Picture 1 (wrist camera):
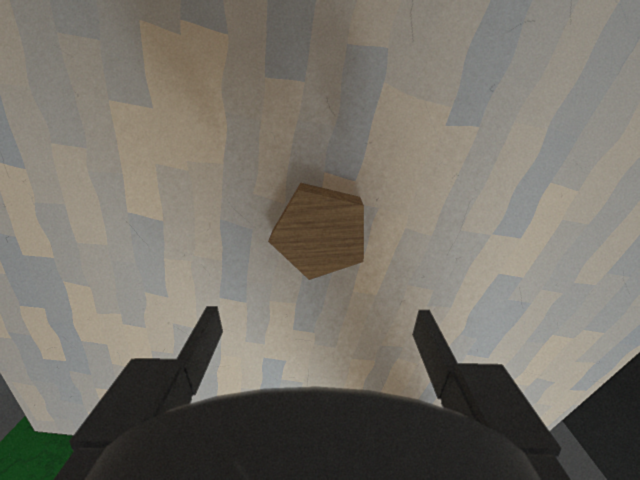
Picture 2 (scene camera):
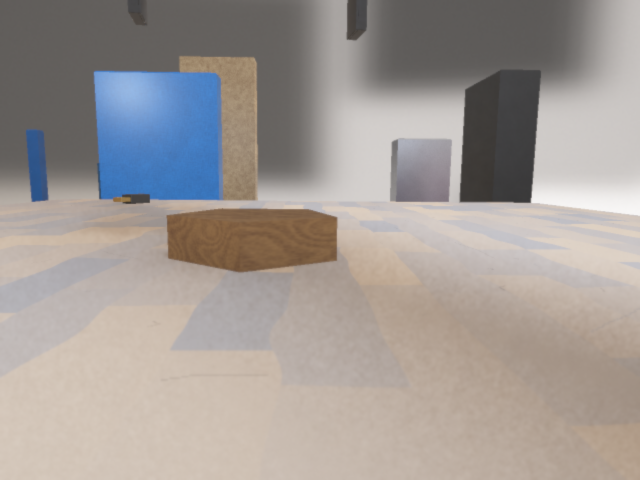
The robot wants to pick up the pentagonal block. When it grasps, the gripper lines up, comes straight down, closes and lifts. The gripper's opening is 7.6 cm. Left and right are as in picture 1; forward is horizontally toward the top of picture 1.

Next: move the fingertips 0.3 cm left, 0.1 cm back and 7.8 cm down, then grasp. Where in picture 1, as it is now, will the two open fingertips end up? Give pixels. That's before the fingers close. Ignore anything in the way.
(257, 233) and (372, 235)

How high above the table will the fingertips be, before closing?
0.8 cm

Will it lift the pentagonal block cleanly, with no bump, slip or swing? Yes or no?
Yes
